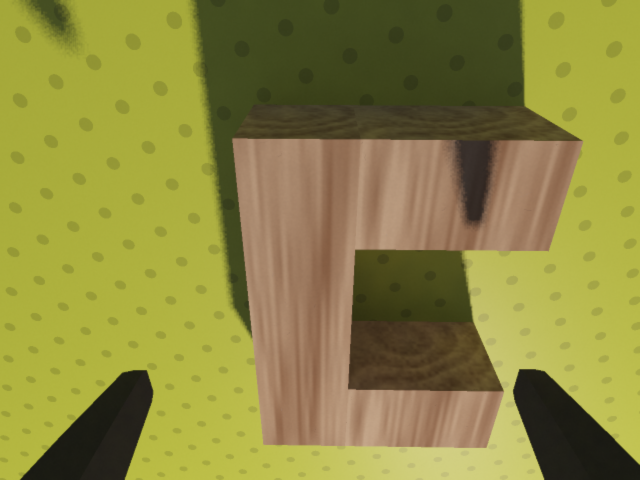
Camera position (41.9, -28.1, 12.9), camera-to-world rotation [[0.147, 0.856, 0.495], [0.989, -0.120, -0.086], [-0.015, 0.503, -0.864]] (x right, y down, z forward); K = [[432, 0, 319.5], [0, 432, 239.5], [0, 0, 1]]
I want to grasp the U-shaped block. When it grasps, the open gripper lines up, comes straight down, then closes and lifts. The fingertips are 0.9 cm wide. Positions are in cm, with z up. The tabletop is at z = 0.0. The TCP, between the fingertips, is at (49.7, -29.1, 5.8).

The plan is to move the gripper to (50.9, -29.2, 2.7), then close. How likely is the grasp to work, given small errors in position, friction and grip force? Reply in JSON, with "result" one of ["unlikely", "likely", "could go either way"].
{"result": "likely"}

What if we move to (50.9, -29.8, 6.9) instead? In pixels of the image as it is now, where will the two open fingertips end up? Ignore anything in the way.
(124, 456) and (498, 456)

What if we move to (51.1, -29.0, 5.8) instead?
(175, 419) and (517, 419)

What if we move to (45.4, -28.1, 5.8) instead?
(122, 215) and (590, 210)

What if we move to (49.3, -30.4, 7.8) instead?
(41, 451) and (485, 451)

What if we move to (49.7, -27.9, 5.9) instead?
(199, 377) and (570, 376)

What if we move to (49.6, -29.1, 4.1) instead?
(172, 327) and (490, 325)

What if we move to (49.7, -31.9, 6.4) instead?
(26, 412) and (399, 411)
